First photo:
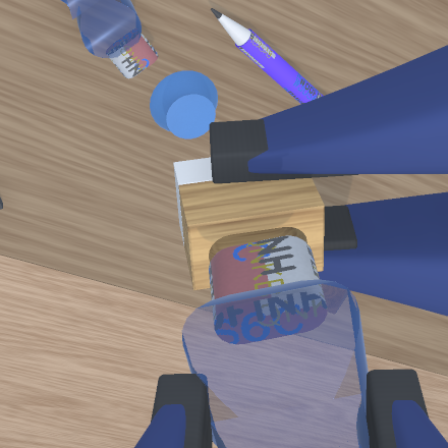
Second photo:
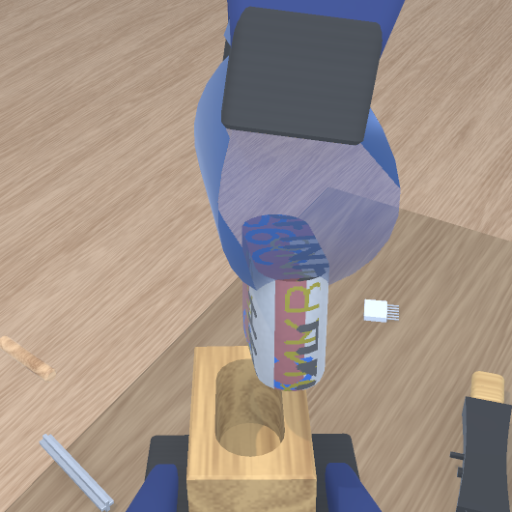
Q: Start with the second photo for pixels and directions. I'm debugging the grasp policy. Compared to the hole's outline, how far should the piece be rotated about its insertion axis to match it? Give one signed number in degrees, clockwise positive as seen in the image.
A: 8°
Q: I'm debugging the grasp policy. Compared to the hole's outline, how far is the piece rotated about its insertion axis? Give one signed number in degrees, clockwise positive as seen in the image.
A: -8°
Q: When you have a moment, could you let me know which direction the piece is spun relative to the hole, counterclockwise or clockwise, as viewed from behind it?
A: Counterclockwise
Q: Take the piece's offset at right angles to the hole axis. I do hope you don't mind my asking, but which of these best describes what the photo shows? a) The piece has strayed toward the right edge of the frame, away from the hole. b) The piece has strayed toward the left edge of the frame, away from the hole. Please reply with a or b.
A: a
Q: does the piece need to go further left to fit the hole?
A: yes
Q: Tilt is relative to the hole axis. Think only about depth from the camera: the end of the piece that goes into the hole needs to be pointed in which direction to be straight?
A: Away from the camera
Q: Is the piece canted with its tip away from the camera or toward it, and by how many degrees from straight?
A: Tip toward the camera, 5°
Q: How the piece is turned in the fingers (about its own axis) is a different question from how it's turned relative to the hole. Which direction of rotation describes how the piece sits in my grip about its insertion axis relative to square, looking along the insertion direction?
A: Counterclockwise
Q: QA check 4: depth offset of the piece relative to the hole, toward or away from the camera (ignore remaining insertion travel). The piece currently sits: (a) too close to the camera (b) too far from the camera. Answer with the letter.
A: b
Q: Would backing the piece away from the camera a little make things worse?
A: Yes
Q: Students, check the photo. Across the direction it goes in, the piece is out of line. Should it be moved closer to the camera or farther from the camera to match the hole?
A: Closer
